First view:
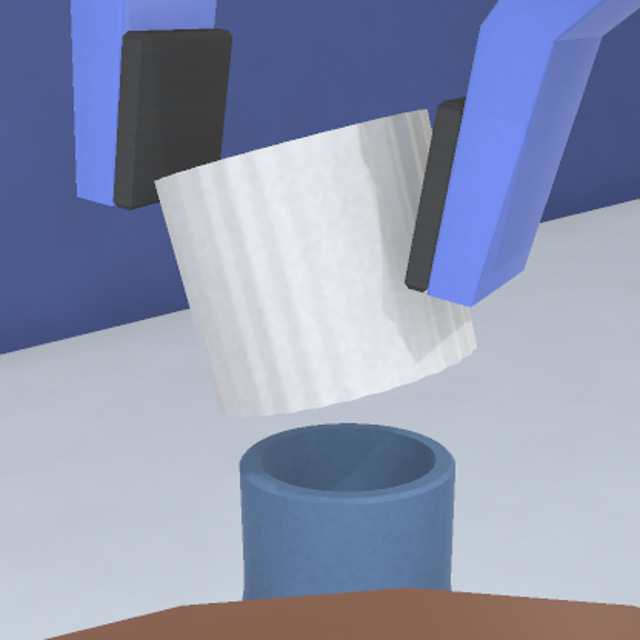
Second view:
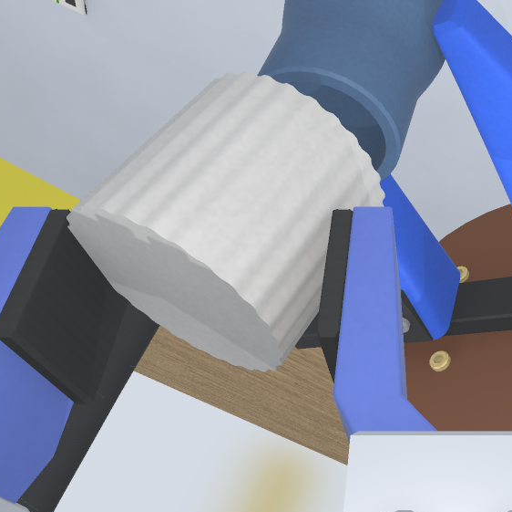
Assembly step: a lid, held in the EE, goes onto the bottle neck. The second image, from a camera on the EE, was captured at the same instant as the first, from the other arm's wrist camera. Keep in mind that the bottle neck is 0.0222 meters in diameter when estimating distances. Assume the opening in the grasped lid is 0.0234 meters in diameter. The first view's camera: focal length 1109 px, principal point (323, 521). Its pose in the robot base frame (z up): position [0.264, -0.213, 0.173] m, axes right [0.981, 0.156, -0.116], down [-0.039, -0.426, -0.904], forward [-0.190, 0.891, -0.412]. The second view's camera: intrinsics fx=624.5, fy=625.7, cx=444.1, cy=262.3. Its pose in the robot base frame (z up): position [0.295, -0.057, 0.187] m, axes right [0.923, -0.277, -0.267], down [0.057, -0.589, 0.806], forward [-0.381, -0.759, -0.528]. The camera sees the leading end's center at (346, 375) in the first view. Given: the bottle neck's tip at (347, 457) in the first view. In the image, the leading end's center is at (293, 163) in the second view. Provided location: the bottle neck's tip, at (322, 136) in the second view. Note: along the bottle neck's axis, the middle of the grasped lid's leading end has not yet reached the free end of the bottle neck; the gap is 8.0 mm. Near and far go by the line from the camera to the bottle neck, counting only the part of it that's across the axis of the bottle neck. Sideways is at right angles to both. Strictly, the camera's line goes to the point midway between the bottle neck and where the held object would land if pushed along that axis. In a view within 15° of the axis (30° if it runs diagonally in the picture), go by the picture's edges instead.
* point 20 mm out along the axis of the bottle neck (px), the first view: (347, 261)
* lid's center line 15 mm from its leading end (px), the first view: (310, 228)
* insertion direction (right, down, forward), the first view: [0.01, 0.91, 0.41]
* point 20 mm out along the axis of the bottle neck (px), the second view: (274, 248)
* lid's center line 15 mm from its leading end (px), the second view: (221, 246)
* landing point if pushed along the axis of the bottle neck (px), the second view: (311, 122)
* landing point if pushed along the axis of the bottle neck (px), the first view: (346, 448)
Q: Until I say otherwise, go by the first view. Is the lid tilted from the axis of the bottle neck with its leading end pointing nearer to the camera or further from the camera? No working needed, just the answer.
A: nearer
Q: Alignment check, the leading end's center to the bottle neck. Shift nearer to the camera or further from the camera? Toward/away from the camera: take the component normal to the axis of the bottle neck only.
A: nearer
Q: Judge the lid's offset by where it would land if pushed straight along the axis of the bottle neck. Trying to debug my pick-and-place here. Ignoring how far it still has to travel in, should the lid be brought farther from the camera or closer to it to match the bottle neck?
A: Closer
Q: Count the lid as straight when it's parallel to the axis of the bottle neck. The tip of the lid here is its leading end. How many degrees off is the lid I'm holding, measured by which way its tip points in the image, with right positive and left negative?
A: 14°
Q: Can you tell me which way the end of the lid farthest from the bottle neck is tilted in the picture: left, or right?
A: Left
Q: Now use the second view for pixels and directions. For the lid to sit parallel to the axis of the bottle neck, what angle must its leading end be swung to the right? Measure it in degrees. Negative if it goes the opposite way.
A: -14
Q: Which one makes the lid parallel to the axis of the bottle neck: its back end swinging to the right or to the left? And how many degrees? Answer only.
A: right, 14 degrees
